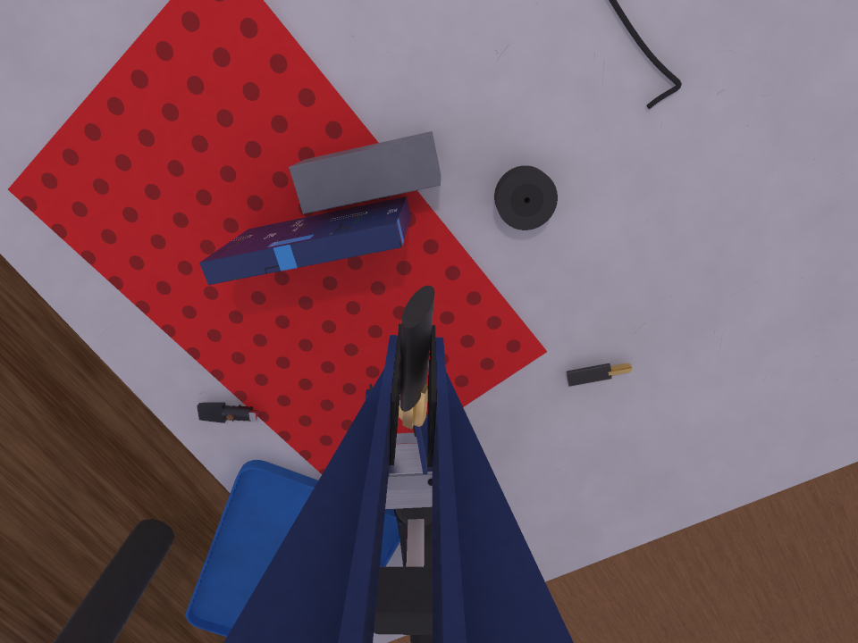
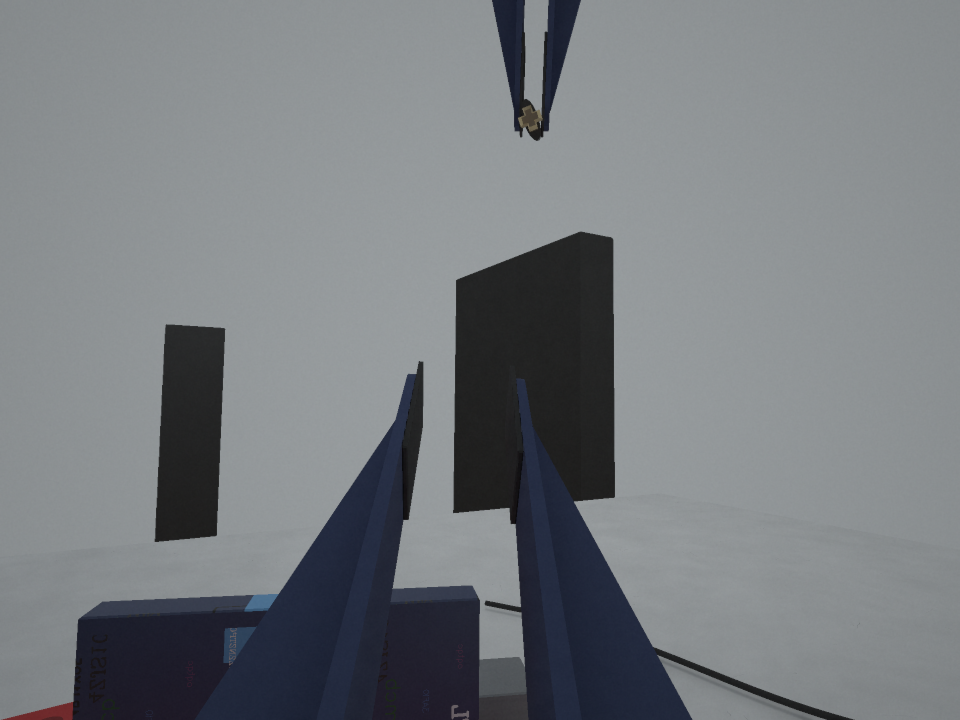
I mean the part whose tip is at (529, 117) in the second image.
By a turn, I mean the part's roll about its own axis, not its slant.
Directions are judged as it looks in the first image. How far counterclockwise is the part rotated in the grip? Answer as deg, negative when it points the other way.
-21
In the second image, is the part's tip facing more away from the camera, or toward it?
Toward
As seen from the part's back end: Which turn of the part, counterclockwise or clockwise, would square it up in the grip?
Counterclockwise
